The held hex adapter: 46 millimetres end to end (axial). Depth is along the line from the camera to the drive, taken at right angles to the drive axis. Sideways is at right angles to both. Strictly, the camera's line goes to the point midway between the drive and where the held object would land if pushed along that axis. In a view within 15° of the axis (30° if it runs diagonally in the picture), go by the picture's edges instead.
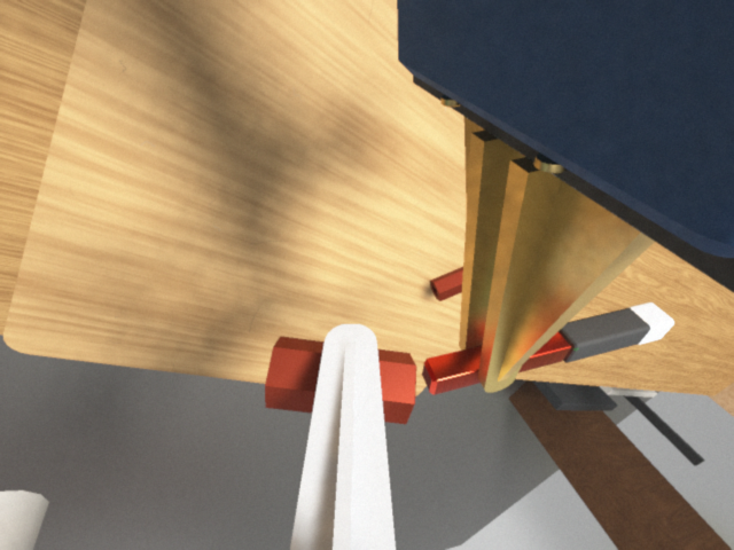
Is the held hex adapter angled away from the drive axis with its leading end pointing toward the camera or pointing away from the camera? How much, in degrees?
toward, 1.0°
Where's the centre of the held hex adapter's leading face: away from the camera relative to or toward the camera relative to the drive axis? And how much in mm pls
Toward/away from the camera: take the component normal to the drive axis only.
toward, 0.9 mm
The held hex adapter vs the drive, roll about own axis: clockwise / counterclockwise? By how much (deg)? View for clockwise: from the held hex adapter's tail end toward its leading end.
counterclockwise, 3.9°
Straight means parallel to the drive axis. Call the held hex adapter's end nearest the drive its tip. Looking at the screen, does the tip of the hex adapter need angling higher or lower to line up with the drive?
Higher
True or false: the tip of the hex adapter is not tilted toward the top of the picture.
True
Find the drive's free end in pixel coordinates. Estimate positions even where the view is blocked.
(426, 377)
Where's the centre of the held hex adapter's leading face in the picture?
(408, 387)
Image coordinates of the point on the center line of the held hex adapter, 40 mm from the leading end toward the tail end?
(290, 372)
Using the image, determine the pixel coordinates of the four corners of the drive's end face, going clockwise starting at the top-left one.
(423, 361), (432, 381), (429, 393), (421, 374)
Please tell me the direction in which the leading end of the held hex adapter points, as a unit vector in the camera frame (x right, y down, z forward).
[0.99, 0.14, 0.06]
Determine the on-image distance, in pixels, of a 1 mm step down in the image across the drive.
3.0
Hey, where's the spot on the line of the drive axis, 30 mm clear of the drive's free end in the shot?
(342, 398)
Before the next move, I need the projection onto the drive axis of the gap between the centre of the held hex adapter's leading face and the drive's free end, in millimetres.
7.3 mm
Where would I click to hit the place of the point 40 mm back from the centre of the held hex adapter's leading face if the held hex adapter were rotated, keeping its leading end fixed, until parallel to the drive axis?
(290, 417)
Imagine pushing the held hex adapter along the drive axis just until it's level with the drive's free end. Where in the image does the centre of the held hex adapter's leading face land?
(428, 382)
